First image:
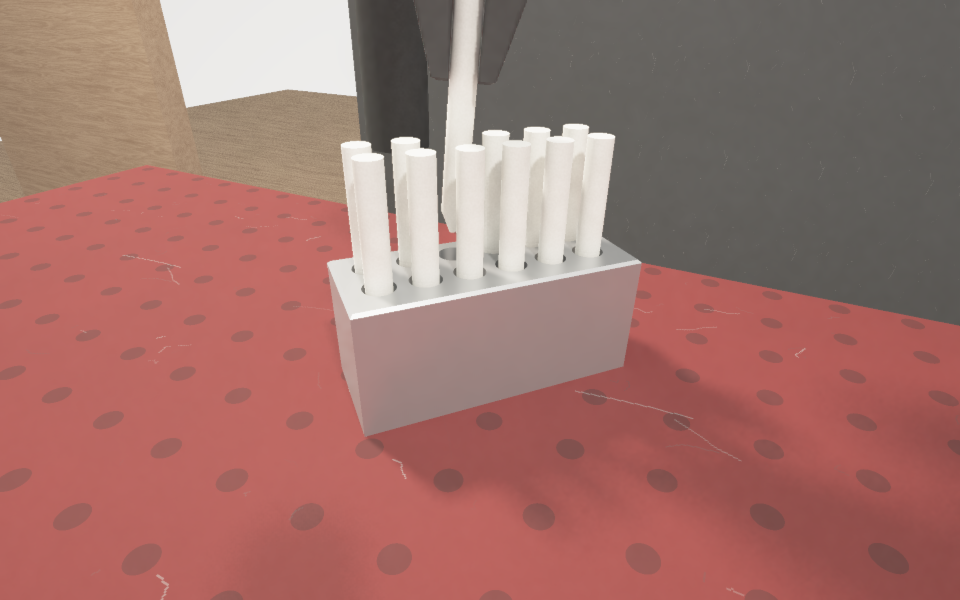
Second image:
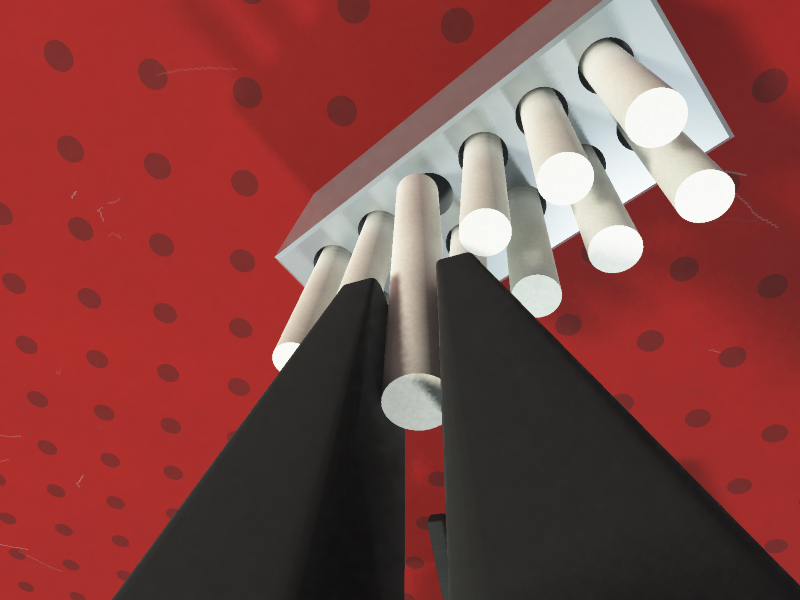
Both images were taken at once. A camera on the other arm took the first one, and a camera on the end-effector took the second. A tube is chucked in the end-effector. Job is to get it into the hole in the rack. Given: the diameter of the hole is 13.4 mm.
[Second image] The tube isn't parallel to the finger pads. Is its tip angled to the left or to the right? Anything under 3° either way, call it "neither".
neither

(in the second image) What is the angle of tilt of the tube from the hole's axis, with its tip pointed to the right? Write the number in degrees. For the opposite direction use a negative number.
-5

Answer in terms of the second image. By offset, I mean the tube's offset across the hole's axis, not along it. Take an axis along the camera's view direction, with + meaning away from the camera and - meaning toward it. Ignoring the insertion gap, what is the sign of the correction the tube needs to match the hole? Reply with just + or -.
+

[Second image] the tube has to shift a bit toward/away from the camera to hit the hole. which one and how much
away, 6 mm
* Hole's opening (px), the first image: (453, 253)
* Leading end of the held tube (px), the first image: (452, 231)
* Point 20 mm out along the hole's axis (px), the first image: (453, 209)
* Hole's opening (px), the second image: (429, 195)
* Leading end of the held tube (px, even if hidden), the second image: (417, 180)
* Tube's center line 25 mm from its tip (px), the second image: (417, 218)
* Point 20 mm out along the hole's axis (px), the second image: (424, 224)
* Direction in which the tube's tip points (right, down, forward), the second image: [0.02, -0.52, 0.85]
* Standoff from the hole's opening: 7 mm
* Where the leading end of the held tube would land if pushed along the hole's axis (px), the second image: (419, 171)
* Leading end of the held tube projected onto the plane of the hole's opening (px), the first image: (452, 246)

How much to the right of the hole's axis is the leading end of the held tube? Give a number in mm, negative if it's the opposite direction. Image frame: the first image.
0
